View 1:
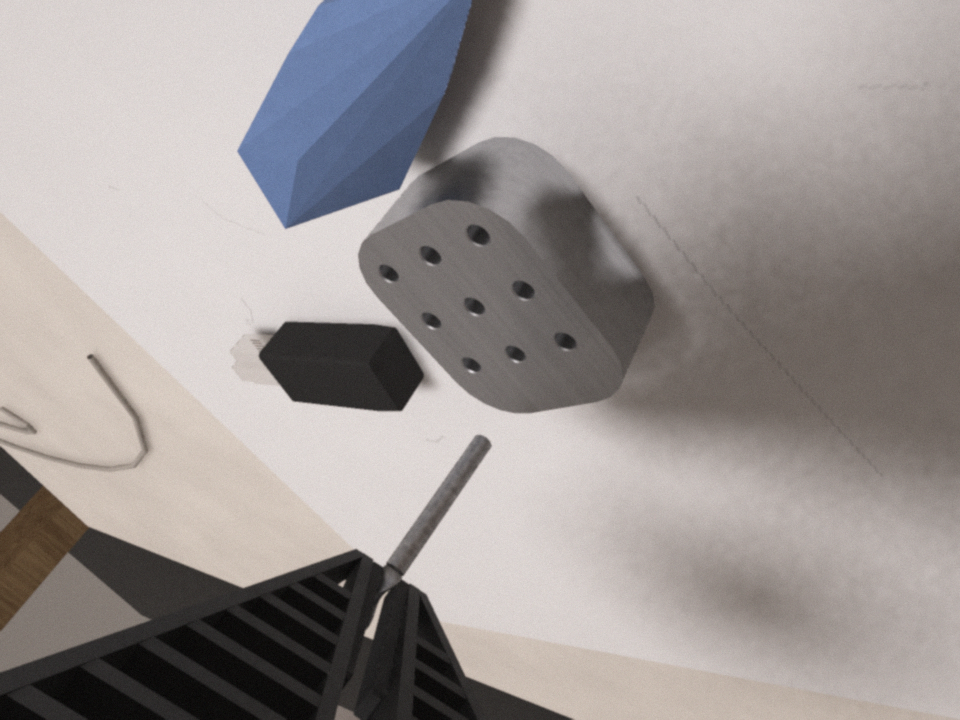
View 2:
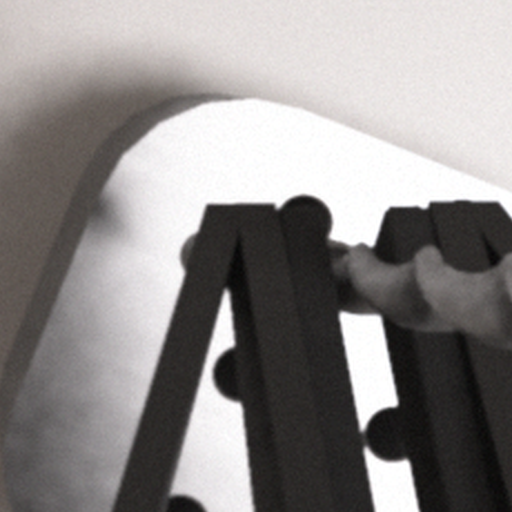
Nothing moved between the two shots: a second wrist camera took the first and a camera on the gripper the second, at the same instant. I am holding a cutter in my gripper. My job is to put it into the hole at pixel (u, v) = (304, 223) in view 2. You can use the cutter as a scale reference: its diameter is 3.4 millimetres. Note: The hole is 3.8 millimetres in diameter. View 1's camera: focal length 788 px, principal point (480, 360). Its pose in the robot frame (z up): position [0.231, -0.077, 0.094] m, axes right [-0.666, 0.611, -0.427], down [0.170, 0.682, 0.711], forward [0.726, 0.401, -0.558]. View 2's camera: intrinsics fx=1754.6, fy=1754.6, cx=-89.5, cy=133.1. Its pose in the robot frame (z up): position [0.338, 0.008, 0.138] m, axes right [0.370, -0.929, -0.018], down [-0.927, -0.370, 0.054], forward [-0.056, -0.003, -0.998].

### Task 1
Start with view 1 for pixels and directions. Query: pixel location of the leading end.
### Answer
(484, 439)
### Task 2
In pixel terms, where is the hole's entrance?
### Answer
(471, 365)
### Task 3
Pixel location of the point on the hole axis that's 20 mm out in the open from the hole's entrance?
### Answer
(418, 451)
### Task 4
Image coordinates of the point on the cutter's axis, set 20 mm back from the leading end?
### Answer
(419, 534)
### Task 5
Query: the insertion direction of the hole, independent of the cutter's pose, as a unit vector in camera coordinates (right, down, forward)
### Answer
[0.43, -0.71, 0.56]
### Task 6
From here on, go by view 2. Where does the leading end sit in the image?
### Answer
(205, 256)
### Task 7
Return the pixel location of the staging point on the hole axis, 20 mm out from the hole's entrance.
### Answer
(375, 259)
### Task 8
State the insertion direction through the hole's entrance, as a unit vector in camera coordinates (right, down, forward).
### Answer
[0.02, -0.05, 1.00]
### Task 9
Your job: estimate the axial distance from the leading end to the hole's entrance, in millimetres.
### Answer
12
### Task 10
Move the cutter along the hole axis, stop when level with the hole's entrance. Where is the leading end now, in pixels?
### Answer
(180, 235)
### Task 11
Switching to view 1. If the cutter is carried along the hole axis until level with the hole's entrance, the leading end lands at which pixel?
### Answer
(511, 390)
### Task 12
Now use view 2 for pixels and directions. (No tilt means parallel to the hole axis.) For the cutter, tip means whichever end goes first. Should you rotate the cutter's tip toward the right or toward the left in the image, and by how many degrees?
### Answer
Toward the right, 4°
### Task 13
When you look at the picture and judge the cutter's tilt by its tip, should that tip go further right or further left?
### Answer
The tip should go further right.
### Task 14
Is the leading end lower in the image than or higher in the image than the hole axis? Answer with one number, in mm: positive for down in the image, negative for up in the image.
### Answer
1
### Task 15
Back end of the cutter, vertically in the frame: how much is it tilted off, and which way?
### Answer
5°, up
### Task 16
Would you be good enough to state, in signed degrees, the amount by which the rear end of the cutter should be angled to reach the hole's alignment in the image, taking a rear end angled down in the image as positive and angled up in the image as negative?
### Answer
+5°
